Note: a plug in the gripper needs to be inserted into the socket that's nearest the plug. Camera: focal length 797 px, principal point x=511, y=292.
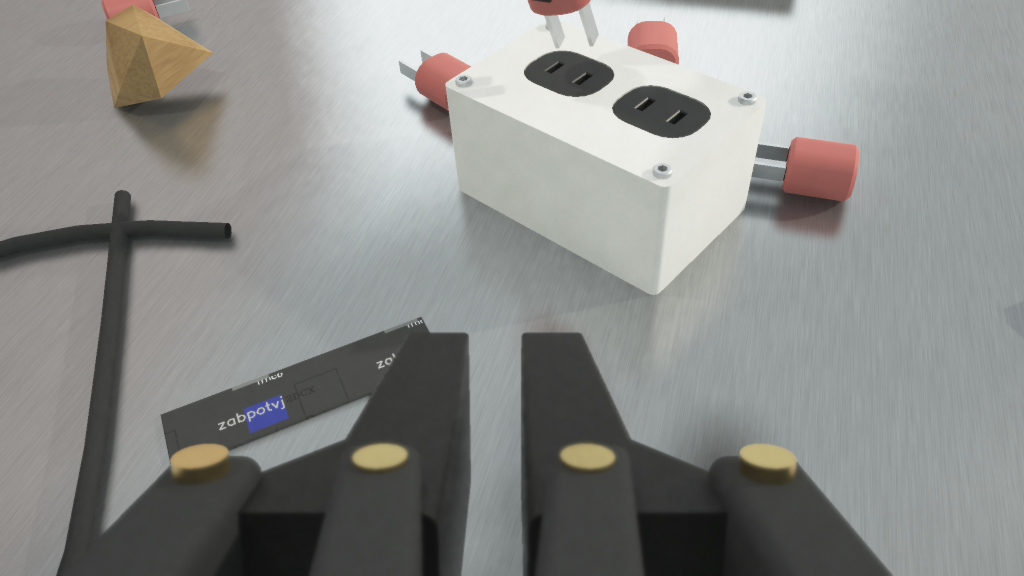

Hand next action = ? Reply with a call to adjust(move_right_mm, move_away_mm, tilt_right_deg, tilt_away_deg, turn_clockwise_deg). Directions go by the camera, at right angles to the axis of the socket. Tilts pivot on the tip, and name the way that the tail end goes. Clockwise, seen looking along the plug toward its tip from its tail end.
adjust(-3.0, 1.1, 16, 4, 19)

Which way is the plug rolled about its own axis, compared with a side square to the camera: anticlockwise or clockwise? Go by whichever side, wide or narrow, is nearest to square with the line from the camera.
clockwise
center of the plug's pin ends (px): x=577, y=42
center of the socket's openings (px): x=568, y=72
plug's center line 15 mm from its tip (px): x=565, y=4
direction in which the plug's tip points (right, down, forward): [0.33, 0.61, 0.72]
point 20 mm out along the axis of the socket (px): x=568, y=20
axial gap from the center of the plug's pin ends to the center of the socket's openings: 12.4 mm
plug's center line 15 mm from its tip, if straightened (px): x=577, y=0
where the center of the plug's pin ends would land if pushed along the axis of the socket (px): x=577, y=74
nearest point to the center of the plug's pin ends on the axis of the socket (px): x=568, y=40
